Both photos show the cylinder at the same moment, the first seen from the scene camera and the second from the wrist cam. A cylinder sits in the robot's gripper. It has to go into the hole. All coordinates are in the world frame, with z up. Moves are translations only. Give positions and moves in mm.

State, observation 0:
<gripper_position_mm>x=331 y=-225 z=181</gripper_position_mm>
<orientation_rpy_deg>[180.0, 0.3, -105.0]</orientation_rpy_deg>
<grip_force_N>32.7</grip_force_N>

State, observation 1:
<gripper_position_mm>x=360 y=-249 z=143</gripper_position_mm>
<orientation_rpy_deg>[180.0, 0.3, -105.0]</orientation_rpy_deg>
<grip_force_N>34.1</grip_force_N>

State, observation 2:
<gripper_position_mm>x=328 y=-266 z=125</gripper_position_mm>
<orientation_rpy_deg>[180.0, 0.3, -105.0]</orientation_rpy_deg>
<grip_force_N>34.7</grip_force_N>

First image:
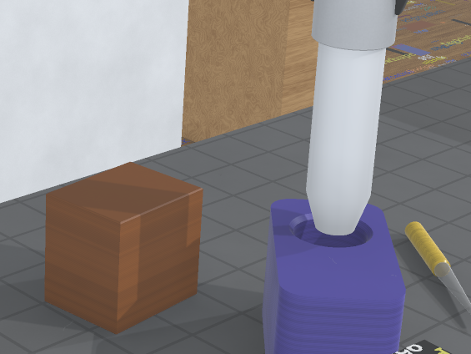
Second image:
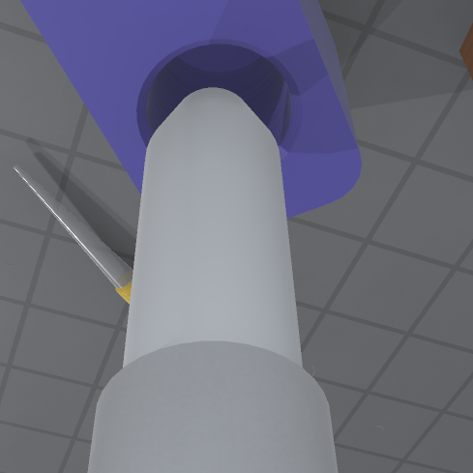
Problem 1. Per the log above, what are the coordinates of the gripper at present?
x=328 y=-266 z=125
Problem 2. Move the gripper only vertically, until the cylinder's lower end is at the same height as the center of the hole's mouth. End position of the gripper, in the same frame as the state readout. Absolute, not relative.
x=328 y=-266 z=124
